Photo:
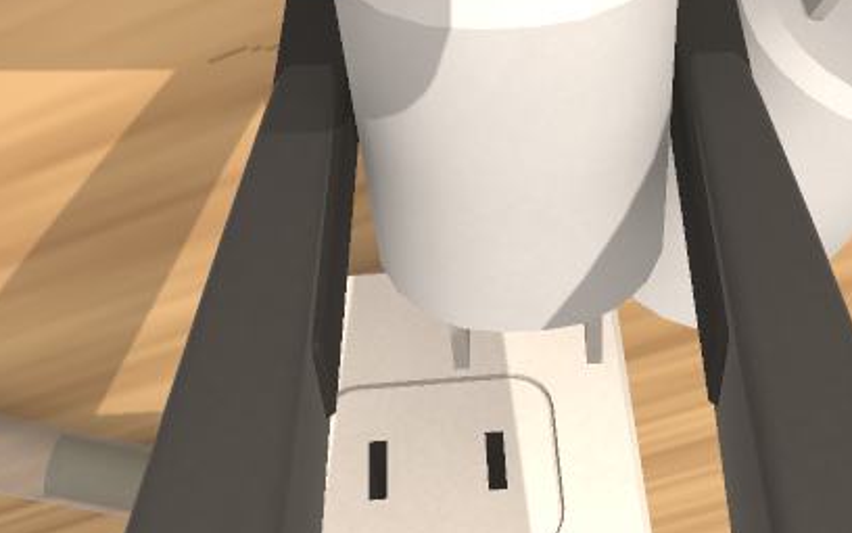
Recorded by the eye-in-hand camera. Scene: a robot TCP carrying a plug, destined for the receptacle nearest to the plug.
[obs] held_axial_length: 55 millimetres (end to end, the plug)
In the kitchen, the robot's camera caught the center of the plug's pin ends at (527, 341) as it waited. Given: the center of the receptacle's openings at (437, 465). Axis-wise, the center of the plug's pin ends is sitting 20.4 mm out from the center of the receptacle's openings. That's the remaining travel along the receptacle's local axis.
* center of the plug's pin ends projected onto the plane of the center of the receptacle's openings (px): (529, 444)
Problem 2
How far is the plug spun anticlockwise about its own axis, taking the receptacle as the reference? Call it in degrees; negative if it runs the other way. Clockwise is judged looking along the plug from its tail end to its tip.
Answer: -3
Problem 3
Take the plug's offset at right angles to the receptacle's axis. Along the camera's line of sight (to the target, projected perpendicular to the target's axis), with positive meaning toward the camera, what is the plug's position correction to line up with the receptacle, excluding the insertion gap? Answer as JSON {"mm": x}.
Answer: {"mm": 1.4}
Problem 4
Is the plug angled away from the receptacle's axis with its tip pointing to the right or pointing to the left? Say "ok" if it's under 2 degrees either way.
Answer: ok
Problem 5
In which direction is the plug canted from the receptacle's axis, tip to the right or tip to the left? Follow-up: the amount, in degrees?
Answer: right, 1 degree
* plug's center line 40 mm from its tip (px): (510, 40)
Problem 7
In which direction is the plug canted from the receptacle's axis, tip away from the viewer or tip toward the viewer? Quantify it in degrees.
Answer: toward, 2 degrees
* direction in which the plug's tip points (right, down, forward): [0.03, 0.72, 0.69]
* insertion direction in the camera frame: [0.01, 0.70, 0.71]
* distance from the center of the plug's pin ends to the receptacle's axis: 10.2 mm
